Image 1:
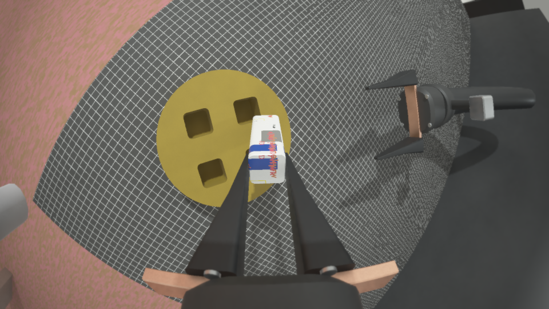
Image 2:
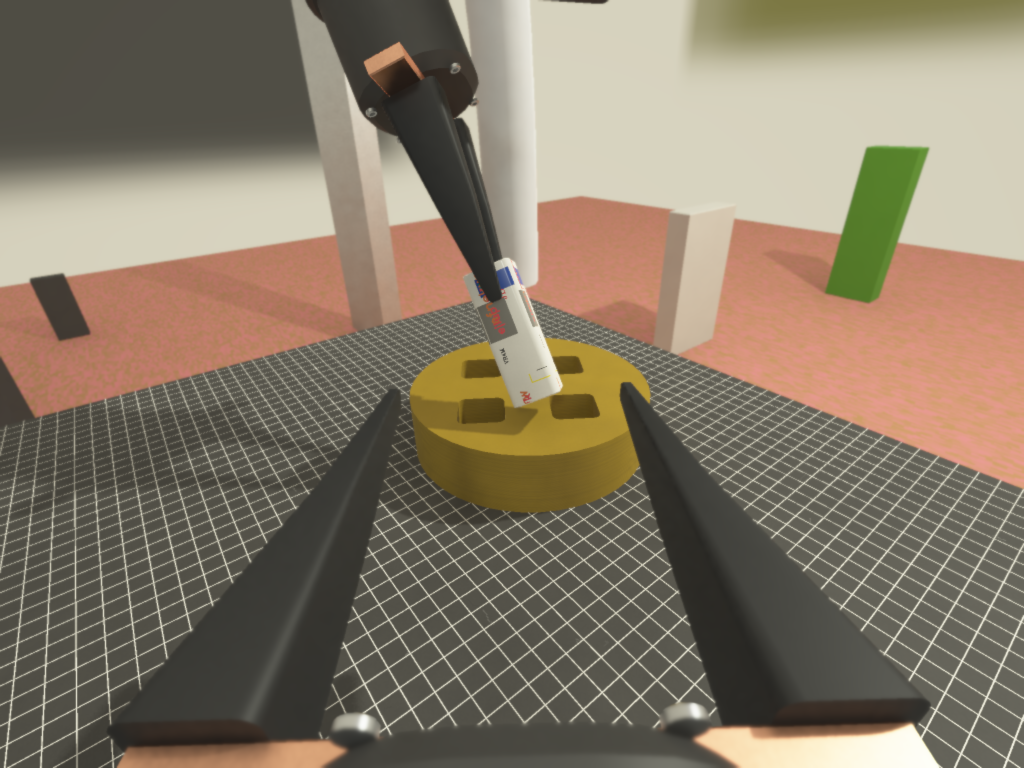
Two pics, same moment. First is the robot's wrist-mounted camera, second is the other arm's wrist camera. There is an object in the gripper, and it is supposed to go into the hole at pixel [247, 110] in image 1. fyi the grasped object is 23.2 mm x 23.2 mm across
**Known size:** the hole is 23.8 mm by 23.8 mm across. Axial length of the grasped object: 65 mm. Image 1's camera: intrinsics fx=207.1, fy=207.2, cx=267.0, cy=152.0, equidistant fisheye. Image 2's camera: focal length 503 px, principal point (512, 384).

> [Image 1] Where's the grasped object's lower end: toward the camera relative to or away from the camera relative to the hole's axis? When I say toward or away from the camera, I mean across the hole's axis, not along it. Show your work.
Image 1: tip at (266, 127), hole at (247, 110)
Image 2: tip at (539, 397), hole at (573, 405)
Let g be the gap along the axis, d the offset away from image 1's camera, and s the offset downward in image 1
s ≈ 17.3 mm
In image 1 it looks 11.9 mm out along the axis: 0.29 g + 0.95 d - 0.15 s = 11.9
In image 2 it looks 3.5 mm out along the axis: 0.86 g - 0.51 d - 0.04 s = 3.5
Solving: g = 11.8 mm, d = 11.7 mm
=> away

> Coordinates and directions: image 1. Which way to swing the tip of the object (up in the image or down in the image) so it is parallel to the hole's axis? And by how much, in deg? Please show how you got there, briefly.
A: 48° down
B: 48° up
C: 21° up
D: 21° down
Tip at (266, 127)
50 mm back along its center line: (266, 156)
If it were straight, that would be at (292, 126)
The difference has a component of 26.6 px down in the image
At about 1.45 px/mm, that's 26.6 / 1.45 = 18.3 mm
Its tail end leans asin(18.3 / 50) = 21° that way, so its tip points up in the image
=> D

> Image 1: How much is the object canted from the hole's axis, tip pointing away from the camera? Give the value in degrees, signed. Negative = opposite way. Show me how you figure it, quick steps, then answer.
Tip at (266, 127)
50 mm back along its center line: (266, 156)
If it were straight, that would be at (292, 126)
The difference has a component of 25.0 px toward the camera
At about 1.33 px/mm, that's 25.0 / 1.33 = 18.8 mm
Its tail end leans asin(18.8 / 50) = 22° that way, so its tip points away from the camera
=> 22

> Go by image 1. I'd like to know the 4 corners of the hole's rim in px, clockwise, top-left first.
(232, 101), (256, 95), (262, 119), (238, 126)

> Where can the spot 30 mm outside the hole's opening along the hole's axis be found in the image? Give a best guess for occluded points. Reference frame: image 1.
(258, 107)

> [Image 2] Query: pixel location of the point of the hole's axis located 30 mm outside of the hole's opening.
(575, 352)

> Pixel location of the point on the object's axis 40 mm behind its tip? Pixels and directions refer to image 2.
(508, 319)

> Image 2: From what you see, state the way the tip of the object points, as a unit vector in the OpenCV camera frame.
[0.37, 0.93, 0.05]

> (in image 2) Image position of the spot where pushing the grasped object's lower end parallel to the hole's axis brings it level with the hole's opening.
(539, 417)

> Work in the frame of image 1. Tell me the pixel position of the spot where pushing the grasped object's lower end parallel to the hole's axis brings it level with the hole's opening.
(261, 127)

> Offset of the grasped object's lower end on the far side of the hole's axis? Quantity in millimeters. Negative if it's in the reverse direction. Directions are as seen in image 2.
-12.2
